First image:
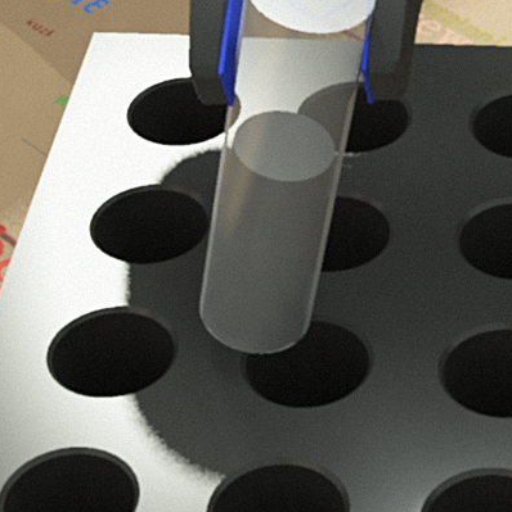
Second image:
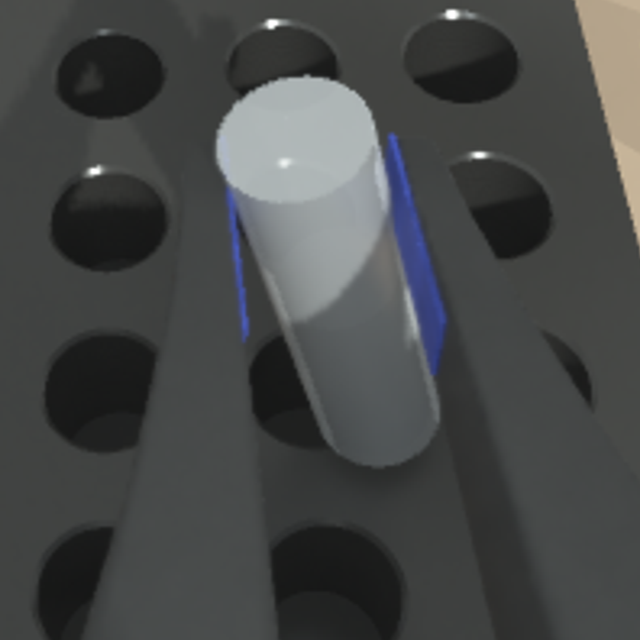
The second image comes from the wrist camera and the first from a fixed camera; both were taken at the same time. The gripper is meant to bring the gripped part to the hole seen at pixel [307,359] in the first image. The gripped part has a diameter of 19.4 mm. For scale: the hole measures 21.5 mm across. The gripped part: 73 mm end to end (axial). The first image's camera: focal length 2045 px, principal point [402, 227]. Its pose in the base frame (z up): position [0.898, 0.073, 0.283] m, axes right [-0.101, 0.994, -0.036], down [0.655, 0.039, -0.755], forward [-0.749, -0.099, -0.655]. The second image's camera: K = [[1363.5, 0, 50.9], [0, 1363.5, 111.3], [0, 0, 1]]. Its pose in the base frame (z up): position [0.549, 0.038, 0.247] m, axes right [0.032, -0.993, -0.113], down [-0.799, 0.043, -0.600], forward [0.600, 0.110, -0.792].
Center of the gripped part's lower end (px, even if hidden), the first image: [254, 314]
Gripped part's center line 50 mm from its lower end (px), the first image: [291, 104]
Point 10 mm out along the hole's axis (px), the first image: [303, 318]
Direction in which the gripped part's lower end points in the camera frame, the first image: [-0.17, 0.70, 0.70]
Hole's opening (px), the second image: [311, 384]
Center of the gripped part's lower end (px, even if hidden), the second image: [378, 412]
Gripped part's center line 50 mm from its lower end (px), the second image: [325, 241]
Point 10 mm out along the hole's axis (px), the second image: [313, 357]
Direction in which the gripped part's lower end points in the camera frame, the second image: [0.31, 0.62, 0.72]
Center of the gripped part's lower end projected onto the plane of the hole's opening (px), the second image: [377, 422]
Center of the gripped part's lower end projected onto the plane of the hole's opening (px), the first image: [256, 329]
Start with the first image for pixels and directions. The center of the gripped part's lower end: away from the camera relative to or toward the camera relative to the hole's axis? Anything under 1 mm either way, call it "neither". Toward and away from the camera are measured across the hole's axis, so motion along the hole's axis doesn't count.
Away
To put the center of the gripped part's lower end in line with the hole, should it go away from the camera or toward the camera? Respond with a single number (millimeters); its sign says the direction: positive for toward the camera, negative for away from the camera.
8.9
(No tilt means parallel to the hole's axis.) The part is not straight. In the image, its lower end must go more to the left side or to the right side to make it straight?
right
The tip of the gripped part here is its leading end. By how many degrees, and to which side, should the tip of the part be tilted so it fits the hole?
11° to the right
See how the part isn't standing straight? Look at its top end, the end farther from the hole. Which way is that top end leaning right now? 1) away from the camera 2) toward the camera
2
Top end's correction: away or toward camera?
away
